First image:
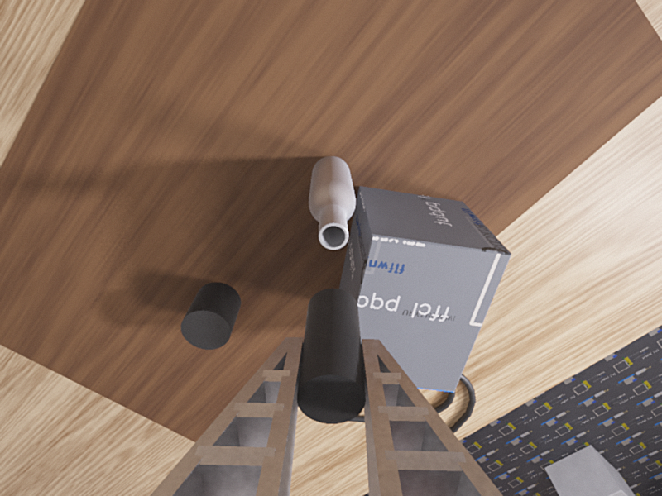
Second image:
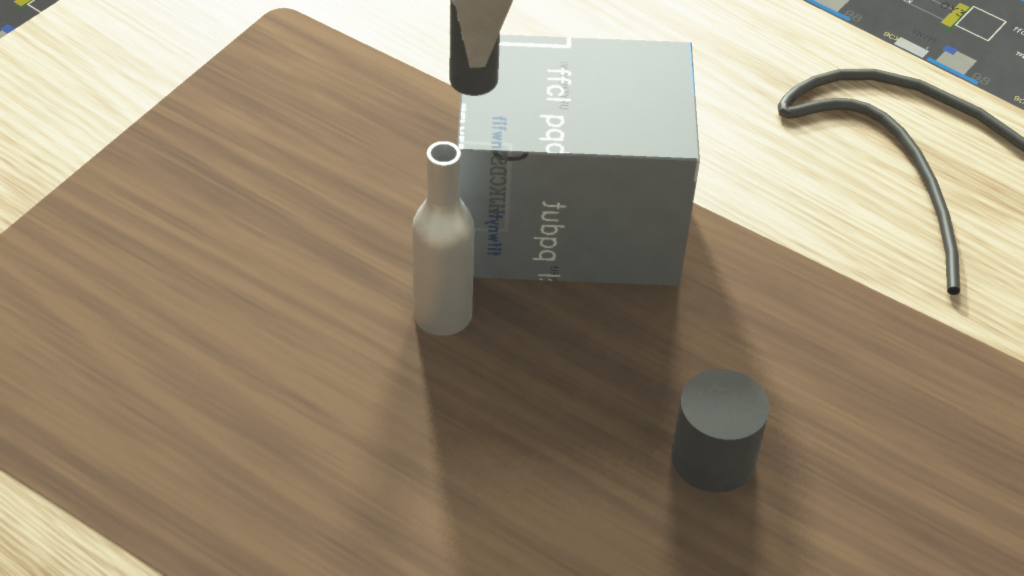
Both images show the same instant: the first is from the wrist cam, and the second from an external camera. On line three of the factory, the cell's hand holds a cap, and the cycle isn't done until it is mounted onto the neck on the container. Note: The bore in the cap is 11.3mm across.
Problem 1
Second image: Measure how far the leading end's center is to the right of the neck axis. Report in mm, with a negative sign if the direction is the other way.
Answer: +8

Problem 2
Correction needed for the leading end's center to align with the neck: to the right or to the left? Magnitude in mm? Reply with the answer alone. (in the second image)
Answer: 8 mm left

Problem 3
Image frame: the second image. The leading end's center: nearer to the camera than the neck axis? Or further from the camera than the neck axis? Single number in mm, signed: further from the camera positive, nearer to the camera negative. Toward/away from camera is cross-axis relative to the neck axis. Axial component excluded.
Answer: 0

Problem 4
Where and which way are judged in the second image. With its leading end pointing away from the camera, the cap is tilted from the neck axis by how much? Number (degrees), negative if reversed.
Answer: +2
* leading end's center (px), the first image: (332,309)
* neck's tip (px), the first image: (333,236)
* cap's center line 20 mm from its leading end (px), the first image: (331,360)
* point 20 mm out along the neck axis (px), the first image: (334,265)
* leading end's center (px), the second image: (473,79)
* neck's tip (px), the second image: (443,153)
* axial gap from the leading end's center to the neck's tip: 29 mm
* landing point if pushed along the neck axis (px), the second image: (471,152)
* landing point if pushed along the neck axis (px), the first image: (331,258)
